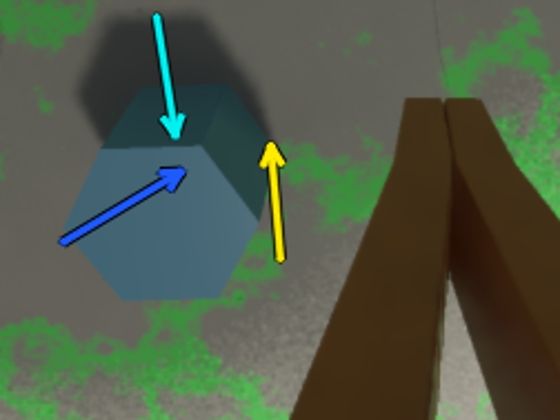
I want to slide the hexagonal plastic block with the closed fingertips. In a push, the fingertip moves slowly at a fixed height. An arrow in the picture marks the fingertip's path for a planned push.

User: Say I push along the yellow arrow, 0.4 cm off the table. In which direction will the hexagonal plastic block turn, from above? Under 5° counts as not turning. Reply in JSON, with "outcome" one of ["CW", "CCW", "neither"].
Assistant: {"outcome": "CCW"}
